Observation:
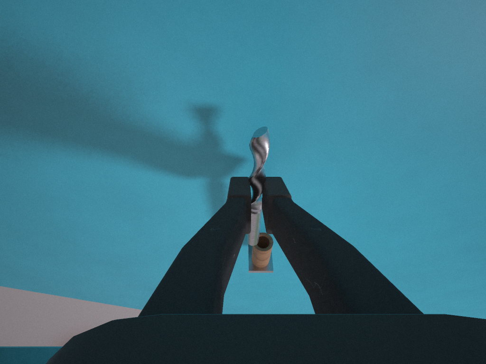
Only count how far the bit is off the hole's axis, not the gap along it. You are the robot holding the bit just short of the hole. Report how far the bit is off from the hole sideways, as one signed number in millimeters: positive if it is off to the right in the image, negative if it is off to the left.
-8.4 mm

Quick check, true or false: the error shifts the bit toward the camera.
True

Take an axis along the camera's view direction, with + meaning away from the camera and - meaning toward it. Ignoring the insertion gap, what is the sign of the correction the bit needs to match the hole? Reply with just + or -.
+

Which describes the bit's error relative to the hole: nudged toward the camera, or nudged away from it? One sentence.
It's nudged toward the camera.
